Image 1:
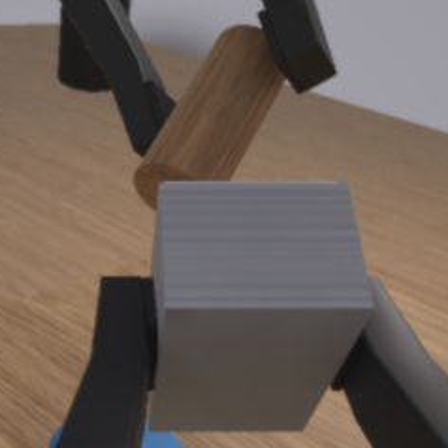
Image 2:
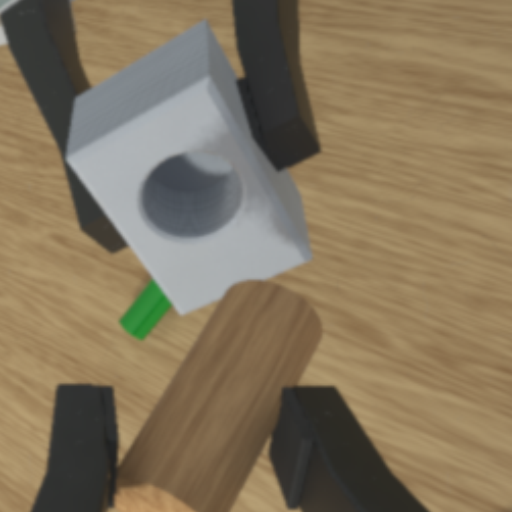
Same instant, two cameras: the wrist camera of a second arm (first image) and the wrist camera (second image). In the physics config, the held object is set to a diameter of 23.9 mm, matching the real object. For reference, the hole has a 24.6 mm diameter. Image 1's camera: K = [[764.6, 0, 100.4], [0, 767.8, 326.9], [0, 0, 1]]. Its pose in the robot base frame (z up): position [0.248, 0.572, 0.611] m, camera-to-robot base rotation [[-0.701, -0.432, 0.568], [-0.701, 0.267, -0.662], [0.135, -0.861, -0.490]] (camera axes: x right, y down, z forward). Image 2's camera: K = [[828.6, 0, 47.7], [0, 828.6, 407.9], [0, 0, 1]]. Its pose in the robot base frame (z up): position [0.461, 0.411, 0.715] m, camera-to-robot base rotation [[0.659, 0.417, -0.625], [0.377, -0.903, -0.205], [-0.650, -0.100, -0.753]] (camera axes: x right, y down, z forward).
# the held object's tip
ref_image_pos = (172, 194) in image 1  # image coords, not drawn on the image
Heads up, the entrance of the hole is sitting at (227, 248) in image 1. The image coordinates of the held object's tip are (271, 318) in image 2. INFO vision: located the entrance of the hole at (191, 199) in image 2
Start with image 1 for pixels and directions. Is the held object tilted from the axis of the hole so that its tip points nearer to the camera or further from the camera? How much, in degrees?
0°
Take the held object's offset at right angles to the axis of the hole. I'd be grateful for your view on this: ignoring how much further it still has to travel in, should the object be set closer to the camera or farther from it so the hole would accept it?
closer
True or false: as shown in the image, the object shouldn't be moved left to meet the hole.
True
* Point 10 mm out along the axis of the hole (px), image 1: (223, 214)
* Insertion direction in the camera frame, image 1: [0.00, 0.86, -0.51]
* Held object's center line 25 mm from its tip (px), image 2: (224, 400)
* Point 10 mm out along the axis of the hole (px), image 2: (192, 223)
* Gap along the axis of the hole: 32 mm
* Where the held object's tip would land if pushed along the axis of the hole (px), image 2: (261, 235)
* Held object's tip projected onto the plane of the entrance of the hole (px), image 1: (178, 292)
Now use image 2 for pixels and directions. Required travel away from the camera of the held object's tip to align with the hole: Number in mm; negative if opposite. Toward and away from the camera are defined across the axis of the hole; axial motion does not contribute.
-13
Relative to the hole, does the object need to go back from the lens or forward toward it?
Forward toward the lens, 13 mm.
